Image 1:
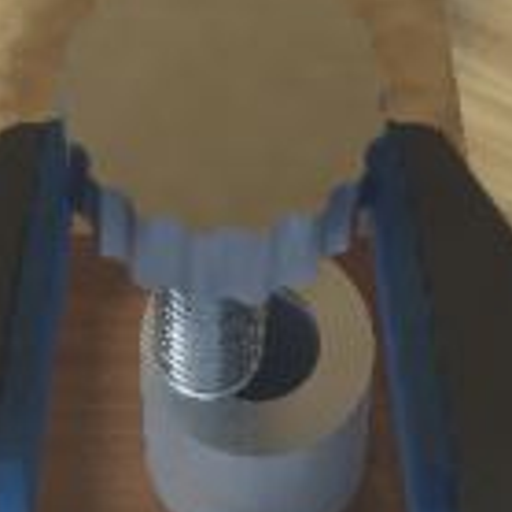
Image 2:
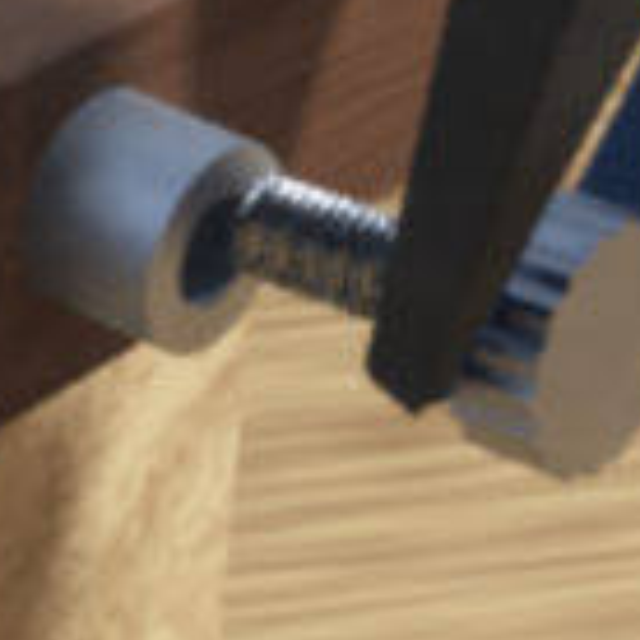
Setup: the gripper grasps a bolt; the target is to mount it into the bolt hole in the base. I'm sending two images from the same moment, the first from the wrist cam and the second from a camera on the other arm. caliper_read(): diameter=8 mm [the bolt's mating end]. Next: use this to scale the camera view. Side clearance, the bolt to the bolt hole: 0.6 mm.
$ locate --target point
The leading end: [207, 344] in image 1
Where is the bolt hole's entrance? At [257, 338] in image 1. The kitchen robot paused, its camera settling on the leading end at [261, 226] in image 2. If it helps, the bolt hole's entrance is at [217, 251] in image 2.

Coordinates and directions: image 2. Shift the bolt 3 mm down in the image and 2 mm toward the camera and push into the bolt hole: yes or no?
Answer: No. Tilt the bolt's rear end 4 deg down in the image and 5 deg away from the camera, pivoting on its leading end. Then make that move, and slide it straight in.
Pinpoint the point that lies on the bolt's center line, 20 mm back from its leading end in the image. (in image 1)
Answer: [217, 186]
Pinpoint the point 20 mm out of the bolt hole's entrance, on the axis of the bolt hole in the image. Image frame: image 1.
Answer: [260, 152]
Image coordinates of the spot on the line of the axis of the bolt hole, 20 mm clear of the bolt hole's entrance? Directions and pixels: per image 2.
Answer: [439, 353]
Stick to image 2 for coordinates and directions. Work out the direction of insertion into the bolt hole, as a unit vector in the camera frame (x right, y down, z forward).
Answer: [-0.80, -0.42, 0.43]
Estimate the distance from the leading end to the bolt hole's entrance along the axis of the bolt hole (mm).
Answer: 1
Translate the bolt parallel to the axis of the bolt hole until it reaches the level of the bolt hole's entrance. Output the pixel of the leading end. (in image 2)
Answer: [247, 219]
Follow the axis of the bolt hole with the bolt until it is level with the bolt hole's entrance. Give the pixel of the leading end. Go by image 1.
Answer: [207, 356]
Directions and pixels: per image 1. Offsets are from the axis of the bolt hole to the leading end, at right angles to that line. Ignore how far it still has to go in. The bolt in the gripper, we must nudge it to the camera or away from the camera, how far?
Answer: Away from the camera, 1 mm.
